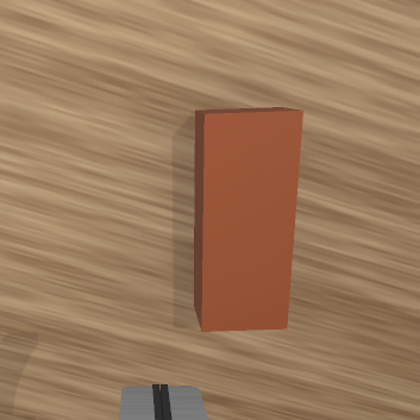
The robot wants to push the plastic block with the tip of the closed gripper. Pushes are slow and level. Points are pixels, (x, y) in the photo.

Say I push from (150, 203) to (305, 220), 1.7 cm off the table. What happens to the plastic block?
It slides, and turns clockwise by about 25° (seen from above).
